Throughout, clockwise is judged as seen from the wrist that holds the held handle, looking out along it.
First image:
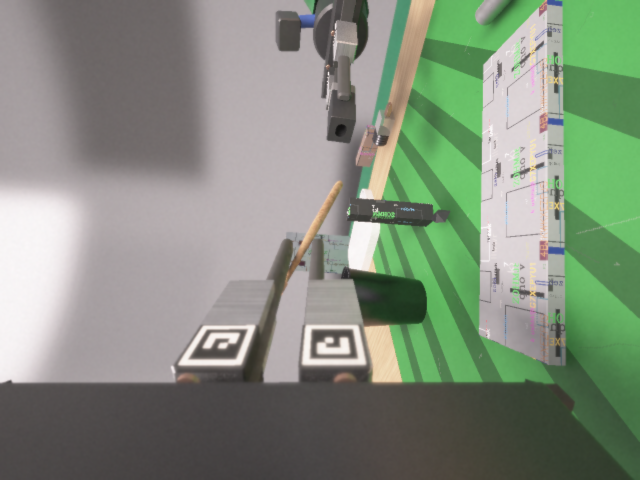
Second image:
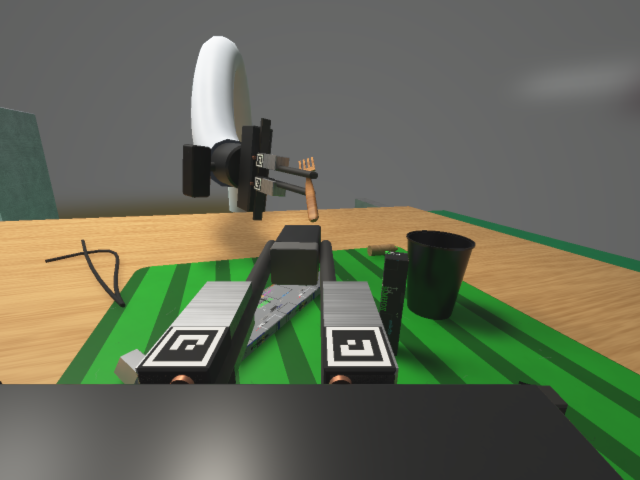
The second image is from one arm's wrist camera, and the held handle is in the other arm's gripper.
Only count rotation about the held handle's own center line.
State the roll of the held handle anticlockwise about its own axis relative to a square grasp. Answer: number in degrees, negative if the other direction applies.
-27
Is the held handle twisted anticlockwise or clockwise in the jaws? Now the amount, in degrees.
27° clockwise
